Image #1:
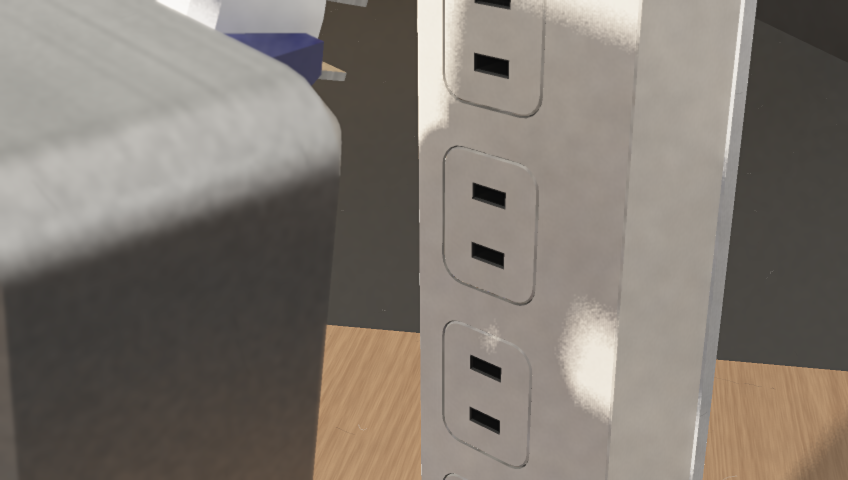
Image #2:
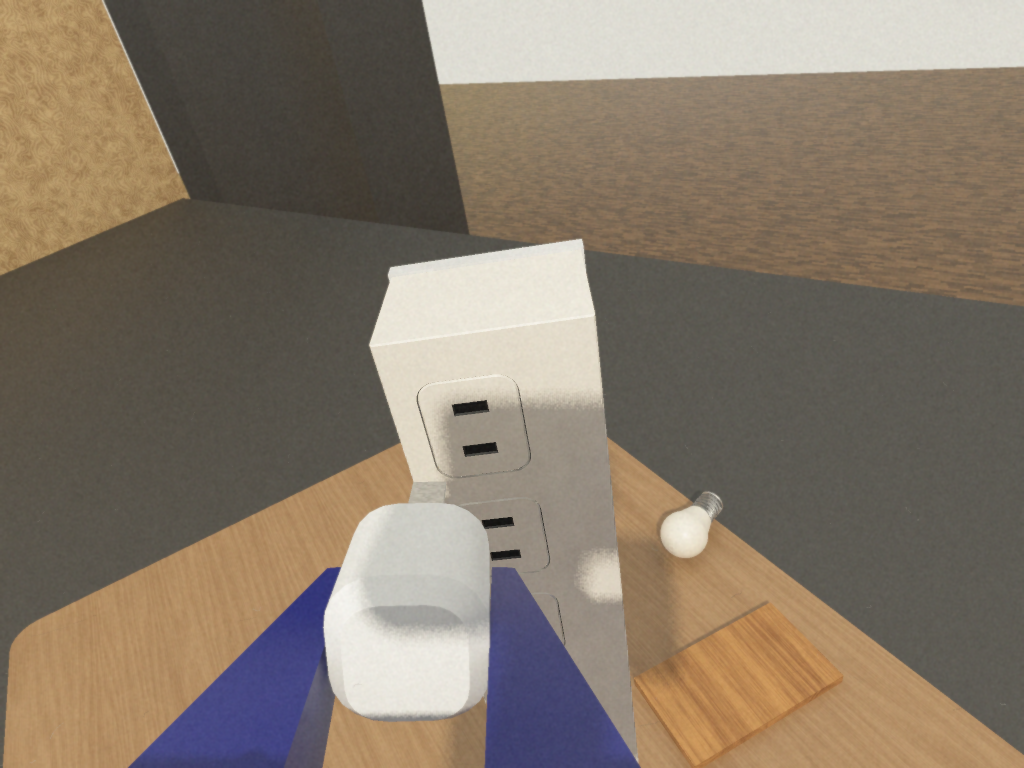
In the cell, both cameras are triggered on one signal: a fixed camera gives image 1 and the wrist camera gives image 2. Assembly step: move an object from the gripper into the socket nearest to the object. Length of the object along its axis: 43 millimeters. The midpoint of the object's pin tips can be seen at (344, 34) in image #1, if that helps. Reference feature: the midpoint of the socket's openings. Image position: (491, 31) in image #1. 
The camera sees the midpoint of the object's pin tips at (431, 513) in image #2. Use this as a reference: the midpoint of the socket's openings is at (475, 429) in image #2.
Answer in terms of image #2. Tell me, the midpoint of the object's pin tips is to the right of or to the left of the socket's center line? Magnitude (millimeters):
Left, 7.8 mm
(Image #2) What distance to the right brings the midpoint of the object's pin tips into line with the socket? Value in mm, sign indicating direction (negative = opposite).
+7.8
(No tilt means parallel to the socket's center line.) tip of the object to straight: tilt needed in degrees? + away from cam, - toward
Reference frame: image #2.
-17°
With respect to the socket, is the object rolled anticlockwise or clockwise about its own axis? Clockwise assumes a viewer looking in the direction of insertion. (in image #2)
Clockwise
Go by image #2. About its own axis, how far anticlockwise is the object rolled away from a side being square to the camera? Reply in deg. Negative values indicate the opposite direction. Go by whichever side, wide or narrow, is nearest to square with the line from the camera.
+11
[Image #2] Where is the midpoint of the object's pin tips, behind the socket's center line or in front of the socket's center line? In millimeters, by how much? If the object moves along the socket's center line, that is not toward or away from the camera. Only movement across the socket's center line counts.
In front, 2.2 mm
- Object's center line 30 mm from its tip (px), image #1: (210, 16)
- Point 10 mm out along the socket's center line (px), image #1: (455, 42)
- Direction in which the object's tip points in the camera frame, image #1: [0.60, -0.05, 0.80]
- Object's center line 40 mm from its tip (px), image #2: (408, 652)
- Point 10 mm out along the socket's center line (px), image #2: (473, 457)
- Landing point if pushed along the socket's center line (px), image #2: (443, 419)
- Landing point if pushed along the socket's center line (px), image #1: (463, 3)
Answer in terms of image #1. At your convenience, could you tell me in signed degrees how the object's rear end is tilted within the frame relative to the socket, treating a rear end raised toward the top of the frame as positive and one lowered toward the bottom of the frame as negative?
+14°
